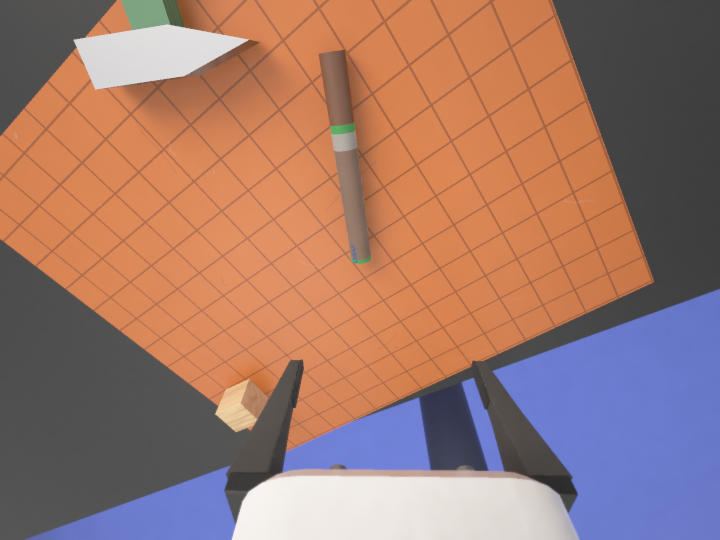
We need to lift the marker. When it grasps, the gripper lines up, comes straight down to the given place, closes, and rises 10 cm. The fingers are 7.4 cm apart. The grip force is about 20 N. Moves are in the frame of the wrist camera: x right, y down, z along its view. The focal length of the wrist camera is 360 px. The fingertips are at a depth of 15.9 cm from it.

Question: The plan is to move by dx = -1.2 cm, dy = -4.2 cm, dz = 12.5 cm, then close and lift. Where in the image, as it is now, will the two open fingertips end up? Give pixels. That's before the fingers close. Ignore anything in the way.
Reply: [313, 269] and [407, 269]

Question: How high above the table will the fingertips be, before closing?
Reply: 1.1 cm

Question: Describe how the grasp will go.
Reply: The fingers miss it, and close on air.

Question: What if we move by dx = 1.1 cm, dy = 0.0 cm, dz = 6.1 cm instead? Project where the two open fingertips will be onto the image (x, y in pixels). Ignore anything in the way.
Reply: [336, 337] and [458, 338]

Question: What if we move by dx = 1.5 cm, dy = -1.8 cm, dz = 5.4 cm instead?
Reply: [343, 310] and [469, 310]
